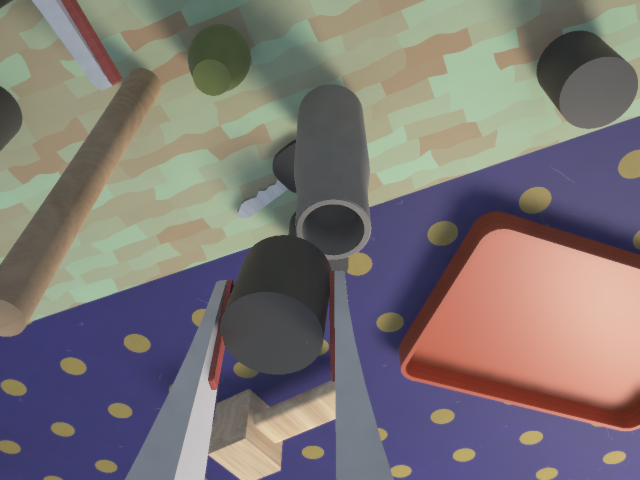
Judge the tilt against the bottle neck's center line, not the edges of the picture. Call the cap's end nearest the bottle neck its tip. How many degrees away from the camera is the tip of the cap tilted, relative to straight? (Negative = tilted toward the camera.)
6°
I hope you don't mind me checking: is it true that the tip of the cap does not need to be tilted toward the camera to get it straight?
No
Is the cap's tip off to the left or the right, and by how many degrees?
The right, 5°
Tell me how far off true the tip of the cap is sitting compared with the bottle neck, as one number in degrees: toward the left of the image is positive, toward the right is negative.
-5°
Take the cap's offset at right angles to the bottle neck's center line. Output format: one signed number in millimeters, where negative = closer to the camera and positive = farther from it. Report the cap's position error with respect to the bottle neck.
9
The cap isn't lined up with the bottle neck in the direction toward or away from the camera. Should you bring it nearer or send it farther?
Nearer
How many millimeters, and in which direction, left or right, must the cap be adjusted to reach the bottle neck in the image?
14 mm, right
